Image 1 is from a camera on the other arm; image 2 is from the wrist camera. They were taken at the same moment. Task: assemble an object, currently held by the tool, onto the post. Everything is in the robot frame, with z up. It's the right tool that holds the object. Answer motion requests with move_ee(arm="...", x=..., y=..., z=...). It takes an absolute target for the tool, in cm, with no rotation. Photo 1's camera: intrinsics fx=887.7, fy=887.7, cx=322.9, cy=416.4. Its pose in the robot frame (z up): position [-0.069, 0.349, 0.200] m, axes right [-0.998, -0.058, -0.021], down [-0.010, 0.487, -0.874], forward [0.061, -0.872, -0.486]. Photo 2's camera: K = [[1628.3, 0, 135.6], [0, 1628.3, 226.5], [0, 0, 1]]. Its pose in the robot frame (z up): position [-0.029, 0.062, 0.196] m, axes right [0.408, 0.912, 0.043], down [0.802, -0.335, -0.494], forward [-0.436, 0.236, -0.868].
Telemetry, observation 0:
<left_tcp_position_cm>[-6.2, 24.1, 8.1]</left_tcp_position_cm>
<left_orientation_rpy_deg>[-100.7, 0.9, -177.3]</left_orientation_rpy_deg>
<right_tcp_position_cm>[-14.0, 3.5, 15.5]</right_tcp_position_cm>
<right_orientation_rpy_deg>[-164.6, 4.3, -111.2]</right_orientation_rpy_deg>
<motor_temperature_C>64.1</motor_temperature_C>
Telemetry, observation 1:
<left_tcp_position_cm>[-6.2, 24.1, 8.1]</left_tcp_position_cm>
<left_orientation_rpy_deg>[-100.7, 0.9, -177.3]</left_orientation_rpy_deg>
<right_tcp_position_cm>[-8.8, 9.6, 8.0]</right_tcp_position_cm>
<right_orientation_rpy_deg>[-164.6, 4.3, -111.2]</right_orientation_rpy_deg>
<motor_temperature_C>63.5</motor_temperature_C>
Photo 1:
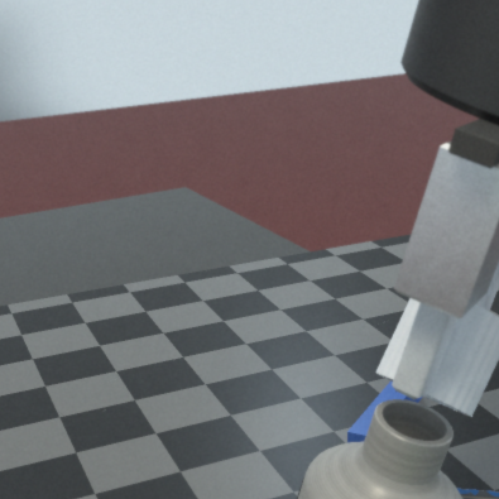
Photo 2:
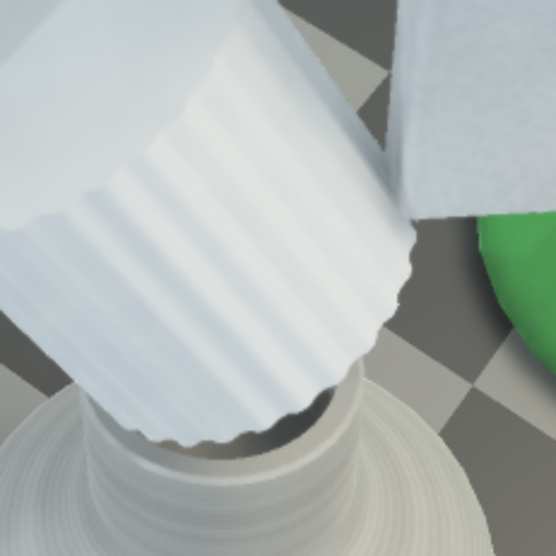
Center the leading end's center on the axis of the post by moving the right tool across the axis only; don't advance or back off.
move_ee(arm="right", x=-8.9, y=9.4, z=8.0)
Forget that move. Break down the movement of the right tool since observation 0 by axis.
[5.2, 6.1, -7.5]
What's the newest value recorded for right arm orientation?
[-164.6, 4.3, -111.2]
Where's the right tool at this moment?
[-8.8, 9.6, 8.0]
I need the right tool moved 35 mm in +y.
move_ee(arm="right", x=-8.8, y=13.1, z=8.0)
